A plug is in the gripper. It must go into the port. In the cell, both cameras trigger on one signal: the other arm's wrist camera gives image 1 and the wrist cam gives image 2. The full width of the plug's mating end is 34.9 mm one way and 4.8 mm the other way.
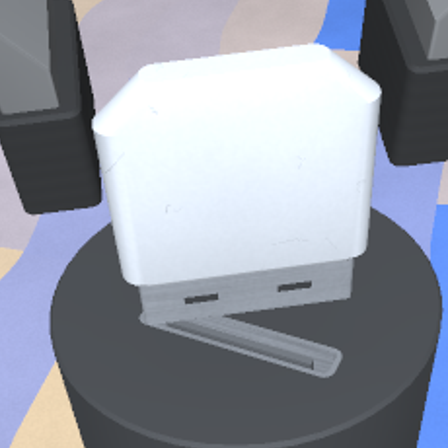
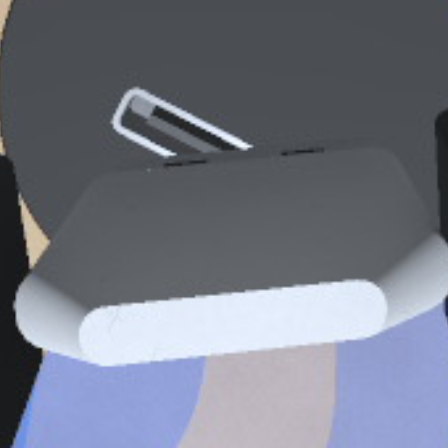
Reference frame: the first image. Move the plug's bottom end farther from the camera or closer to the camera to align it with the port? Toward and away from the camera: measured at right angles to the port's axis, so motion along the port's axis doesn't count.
Closer
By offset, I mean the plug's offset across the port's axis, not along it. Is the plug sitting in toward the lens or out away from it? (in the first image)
out
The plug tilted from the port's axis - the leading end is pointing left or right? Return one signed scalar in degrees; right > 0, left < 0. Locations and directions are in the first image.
0
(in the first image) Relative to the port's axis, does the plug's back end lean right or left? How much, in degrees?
0°
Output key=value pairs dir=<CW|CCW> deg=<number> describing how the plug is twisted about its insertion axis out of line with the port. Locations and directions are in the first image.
dir=CCW deg=33
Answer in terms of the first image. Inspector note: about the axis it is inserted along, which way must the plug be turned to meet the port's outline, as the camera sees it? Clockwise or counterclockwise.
clockwise
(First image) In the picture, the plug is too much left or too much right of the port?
Too much right
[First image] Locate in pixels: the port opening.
(237, 336)
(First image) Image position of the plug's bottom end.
(247, 303)
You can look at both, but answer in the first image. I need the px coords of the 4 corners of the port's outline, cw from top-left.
(156, 301), (338, 353), (327, 374), (142, 319)
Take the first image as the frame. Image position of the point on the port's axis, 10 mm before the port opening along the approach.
(234, 293)
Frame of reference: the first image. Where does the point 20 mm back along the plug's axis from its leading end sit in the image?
(241, 204)
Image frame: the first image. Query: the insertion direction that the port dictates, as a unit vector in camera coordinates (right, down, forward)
[0.07, 0.64, 0.77]
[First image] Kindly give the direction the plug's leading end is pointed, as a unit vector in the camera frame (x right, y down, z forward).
[0.07, 0.64, 0.77]
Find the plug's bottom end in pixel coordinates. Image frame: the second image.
(246, 165)
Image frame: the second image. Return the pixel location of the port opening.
(233, 164)
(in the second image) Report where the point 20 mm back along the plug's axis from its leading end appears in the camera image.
(242, 220)
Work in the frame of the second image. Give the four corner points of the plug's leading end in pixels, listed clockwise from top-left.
(116, 160), (371, 135), (374, 170), (119, 196)
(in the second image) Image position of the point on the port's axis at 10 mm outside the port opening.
(230, 187)
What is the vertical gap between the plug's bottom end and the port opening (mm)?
6.1
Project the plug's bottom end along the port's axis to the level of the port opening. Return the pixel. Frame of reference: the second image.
(247, 152)
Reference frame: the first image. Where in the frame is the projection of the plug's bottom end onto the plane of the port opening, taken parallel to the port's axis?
(248, 328)
